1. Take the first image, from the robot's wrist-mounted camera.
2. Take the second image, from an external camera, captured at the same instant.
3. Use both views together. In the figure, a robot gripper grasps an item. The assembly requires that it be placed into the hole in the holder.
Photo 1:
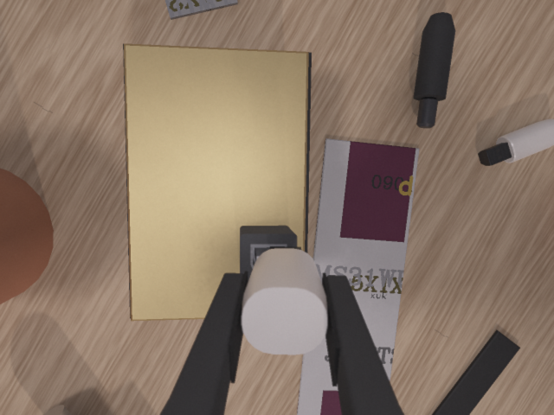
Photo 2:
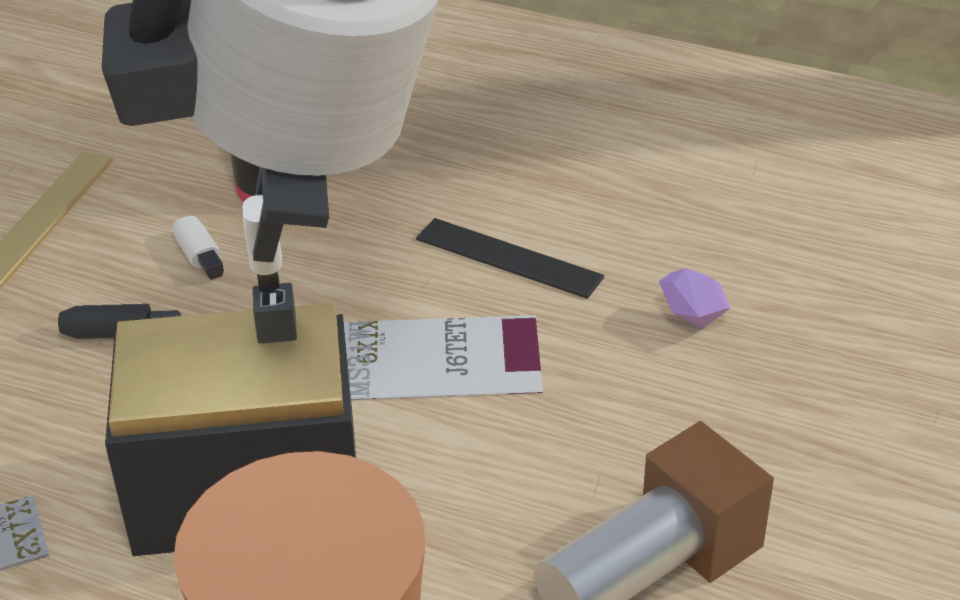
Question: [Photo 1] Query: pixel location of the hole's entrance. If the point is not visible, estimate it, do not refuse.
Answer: x=268, y=260

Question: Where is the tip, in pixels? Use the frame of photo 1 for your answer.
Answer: x=285, y=260

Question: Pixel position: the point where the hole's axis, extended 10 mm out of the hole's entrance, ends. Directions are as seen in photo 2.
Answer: x=269, y=276

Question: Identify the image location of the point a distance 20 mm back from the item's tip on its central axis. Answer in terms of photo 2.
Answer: x=263, y=246

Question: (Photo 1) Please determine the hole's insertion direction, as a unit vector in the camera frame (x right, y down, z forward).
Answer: [-0.10, -0.09, 0.99]

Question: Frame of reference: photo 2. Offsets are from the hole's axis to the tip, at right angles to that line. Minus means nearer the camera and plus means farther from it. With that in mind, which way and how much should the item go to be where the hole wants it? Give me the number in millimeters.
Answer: -4.0 mm

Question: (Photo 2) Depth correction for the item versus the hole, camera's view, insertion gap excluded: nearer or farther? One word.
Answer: nearer

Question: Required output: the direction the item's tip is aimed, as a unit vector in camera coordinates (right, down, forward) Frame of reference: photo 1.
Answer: [0.04, -0.09, 1.00]

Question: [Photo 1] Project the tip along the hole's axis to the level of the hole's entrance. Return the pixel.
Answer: x=283, y=257

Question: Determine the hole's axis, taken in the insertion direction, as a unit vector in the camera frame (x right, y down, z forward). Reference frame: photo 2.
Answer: [0.02, 0.76, 0.65]

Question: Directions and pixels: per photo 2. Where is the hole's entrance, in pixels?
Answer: x=272, y=297

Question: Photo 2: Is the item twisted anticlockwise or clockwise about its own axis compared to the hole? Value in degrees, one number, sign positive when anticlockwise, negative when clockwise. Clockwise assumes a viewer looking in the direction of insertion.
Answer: 0

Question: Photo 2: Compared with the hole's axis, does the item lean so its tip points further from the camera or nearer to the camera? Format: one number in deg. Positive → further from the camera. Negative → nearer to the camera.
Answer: +8

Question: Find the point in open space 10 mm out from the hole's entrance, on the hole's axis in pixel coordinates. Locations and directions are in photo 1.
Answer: x=272, y=270

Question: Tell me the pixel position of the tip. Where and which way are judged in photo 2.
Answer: x=269, y=284

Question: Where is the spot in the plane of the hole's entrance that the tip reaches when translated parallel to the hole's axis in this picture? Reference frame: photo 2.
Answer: x=270, y=290

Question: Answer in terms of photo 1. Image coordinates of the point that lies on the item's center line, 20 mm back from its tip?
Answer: x=284, y=283

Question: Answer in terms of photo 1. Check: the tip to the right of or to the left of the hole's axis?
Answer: Right

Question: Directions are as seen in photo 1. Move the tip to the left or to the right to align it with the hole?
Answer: Left

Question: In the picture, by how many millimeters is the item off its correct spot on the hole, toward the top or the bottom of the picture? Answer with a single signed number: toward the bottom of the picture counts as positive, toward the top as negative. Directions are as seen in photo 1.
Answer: -0.8 mm

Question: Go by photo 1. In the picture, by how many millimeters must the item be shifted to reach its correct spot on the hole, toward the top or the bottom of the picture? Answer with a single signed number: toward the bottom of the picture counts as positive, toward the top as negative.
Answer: +0.8 mm
